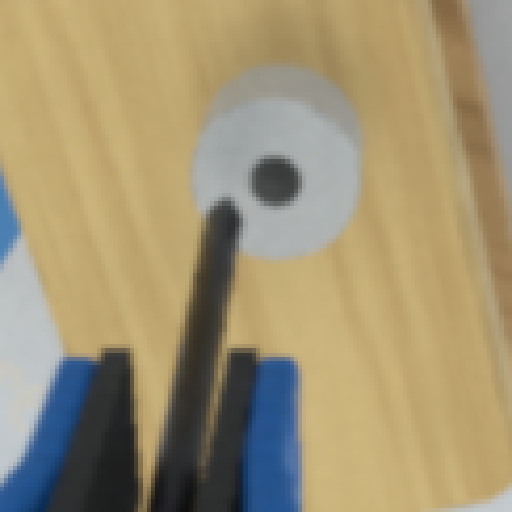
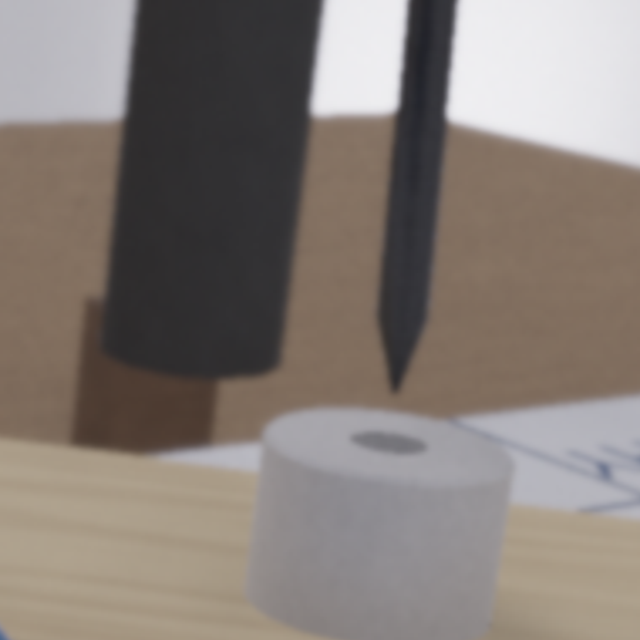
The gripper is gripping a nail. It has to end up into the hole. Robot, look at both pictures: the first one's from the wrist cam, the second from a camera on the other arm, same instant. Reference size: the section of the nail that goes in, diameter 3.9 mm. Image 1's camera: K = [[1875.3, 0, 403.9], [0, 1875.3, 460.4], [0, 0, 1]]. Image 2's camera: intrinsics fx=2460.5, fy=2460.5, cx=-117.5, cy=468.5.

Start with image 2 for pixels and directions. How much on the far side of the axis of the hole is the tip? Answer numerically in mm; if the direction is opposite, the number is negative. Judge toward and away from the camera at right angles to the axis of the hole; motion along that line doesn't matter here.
5
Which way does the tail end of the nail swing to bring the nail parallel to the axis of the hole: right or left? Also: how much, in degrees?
2.3° right
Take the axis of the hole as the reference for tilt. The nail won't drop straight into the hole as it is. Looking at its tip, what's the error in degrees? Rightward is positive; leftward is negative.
+2.3°
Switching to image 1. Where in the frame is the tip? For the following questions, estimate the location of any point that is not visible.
(228, 198)
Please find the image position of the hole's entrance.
(275, 181)
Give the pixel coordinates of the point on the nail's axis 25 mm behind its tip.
(209, 301)
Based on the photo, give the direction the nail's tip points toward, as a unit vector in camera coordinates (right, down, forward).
[-0.01, -0.51, 0.86]
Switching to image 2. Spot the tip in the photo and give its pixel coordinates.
(394, 393)
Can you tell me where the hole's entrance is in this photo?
(389, 442)
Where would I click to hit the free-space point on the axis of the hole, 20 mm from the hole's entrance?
(426, 171)
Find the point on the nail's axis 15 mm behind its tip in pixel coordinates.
(414, 194)
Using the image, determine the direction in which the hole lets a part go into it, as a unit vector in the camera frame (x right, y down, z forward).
[-0.07, 0.95, 0.30]
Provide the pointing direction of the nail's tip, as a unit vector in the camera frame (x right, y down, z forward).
[-0.03, 0.96, 0.29]
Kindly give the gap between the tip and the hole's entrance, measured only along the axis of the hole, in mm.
2
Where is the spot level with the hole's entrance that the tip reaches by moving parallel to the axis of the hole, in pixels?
(390, 425)
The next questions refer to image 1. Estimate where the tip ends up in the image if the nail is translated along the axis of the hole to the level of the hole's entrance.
(229, 191)
